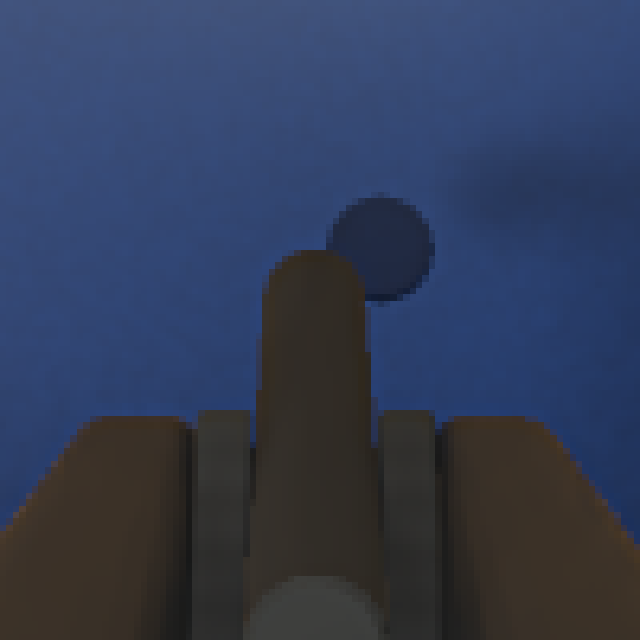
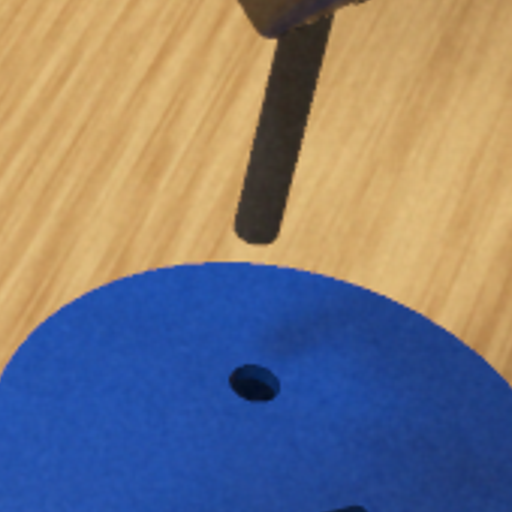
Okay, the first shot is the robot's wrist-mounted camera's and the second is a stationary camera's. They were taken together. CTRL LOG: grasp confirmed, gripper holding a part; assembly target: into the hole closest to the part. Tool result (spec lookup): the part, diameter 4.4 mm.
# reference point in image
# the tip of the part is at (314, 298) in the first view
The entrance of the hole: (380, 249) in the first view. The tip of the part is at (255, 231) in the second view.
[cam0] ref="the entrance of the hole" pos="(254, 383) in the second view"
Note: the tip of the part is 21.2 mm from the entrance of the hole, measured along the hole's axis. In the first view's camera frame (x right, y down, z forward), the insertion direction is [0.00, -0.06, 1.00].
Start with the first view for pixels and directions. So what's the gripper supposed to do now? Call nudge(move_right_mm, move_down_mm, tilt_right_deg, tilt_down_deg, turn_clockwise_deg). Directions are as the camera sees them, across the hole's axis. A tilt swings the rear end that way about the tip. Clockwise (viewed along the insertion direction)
nudge(3.1, 1.6, 0, -1, 0)
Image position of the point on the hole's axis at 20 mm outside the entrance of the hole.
(387, 330)
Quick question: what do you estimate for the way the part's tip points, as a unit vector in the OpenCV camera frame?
[0.00, -0.07, 1.00]
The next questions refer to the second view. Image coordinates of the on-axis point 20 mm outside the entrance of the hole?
(289, 239)
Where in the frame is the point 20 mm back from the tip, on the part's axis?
(294, 72)
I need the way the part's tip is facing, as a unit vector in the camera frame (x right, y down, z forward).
[-0.07, 0.74, 0.67]
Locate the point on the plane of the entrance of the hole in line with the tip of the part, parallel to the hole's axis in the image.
(220, 384)
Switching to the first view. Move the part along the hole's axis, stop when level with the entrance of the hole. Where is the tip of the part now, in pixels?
(314, 216)
